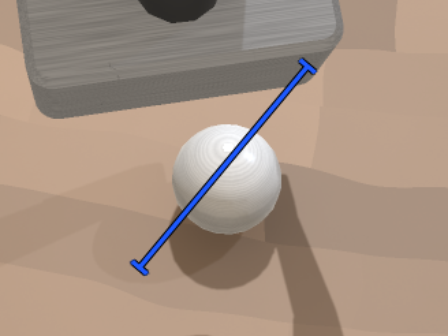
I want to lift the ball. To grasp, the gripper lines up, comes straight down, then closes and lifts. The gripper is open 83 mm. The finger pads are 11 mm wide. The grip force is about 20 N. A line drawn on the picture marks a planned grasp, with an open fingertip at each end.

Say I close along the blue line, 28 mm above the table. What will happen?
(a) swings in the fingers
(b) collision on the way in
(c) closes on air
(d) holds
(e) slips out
e
